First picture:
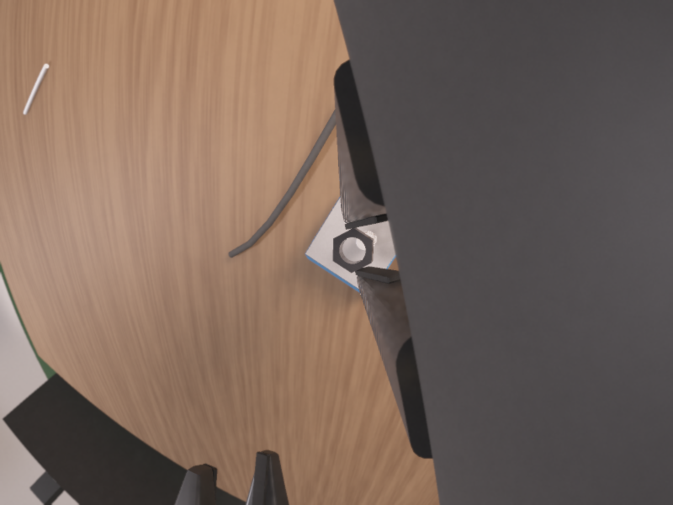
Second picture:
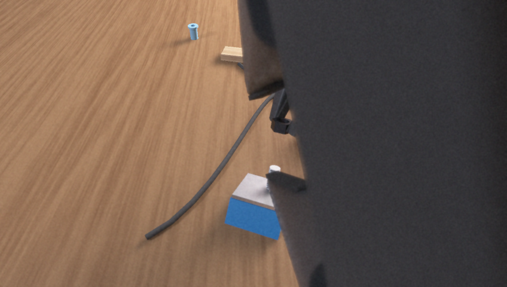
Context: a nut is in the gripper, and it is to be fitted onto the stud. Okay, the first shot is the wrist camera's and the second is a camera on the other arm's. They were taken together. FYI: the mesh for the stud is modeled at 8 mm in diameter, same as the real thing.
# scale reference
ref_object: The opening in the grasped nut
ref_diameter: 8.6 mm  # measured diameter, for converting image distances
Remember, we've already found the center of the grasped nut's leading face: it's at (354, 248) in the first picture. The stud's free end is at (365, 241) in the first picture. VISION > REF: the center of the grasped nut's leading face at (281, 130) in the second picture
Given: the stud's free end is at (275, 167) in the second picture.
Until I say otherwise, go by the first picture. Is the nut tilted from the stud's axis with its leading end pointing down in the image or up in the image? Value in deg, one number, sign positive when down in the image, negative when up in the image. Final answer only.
0
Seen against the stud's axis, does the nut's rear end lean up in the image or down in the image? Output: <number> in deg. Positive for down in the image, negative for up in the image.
0
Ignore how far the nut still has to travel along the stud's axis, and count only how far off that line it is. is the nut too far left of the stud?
yes
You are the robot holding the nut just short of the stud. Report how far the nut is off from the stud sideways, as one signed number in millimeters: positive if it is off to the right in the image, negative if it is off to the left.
-0.8 mm
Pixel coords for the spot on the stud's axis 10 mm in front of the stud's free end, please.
(362, 243)
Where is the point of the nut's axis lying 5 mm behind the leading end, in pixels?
(353, 250)
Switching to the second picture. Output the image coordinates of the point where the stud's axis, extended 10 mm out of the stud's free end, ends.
(277, 154)
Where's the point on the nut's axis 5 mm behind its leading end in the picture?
(282, 123)
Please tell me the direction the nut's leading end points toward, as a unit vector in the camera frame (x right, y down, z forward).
[-0.14, 0.91, 0.39]
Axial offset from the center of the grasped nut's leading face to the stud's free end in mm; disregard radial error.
28.1 mm
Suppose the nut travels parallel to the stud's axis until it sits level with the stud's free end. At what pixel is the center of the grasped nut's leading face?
(274, 168)
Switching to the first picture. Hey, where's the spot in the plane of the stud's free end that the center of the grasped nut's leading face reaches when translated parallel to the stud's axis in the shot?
(363, 242)
